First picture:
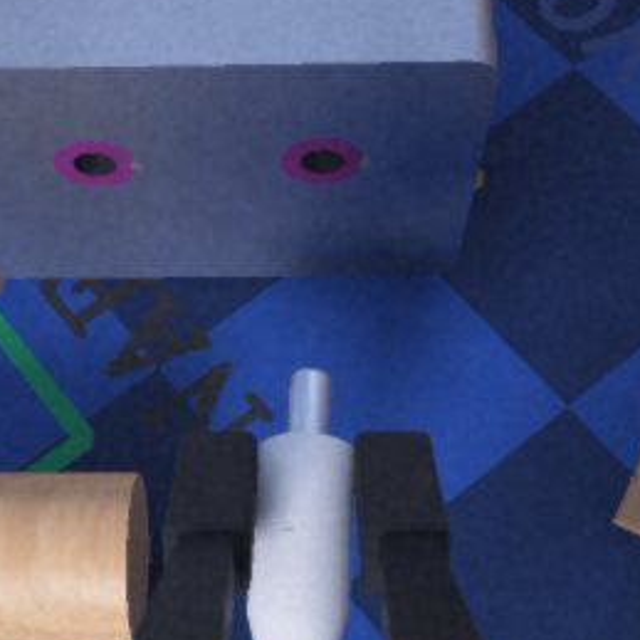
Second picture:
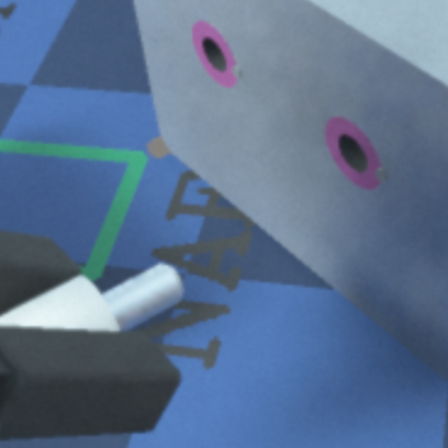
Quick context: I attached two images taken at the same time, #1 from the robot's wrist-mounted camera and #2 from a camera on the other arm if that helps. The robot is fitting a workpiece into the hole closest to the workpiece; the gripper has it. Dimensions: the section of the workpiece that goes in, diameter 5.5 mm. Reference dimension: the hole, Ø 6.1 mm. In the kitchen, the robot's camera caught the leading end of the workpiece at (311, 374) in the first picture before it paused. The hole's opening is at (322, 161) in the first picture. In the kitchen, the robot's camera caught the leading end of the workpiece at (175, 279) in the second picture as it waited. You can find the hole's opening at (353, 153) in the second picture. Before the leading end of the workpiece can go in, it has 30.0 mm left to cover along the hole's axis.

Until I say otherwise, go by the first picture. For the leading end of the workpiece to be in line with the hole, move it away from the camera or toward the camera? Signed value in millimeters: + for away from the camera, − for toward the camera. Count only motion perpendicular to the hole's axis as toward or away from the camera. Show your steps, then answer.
The first picture: tip at (311, 374), hole at (322, 161)
The second picture: tip at (175, 279), hole at (353, 153)
Let g be the gap along the axis, d the offset away from the first picture's camera, and s the offset to the right in the first picture
s ≈ -1.7 mm
In the first picture it looks 27.3 mm out along the axis: 0.84 g + 0.54 d = 27.3
In the second picture it looks 1.2 mm across the axis (down is positive): 0.63 d + 0.77 s = 1.2
Solving: g = 29.9 mm, d = 4.0 mm
Answer: -4.0
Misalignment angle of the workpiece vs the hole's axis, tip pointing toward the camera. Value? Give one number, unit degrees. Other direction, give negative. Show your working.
If it were straight, the workpiece would be seen about 67° from end-on
It's seen about 63° from end-on
Its back end leans 67 - 63 = 4° toward the camera, so its tip points away from the camera
Answer: -4
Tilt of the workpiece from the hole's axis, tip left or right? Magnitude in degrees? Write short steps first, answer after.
Tip at (311, 374)
30 mm back along its center line: (298, 598)
If it were straight, that would be at (313, 603)
The difference has a component of 14.6 px left
At about 8.35 px/mm, that's 14.6 / 8.35 = 1.7 mm
Its back end leans asin(1.7 / 30) = 3° that way, so its tip points right
Answer: Right, 3°
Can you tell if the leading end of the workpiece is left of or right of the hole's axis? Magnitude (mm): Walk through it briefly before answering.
Tip at (311, 374), hole at (322, 161)
Gap along the axis ≈ 30.0 mm
Pushed straight in, it lands at (310, 177)
Its miss has a component of 12.5 px left
Scale that way ≈ 7.23 px/mm
Offset = 12.5 / 7.23 = 1.7 mm
Answer: Left, 1.7 mm
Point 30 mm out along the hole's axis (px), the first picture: (325, 362)
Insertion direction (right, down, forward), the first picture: [0.01, -0.92, 0.40]
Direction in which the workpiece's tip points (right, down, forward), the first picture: [0.07, -0.89, 0.46]
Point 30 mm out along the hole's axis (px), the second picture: (178, 267)
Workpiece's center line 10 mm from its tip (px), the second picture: (108, 315)
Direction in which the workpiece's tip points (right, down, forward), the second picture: [0.80, -0.42, 0.42]
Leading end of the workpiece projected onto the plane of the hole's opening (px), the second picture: (345, 168)
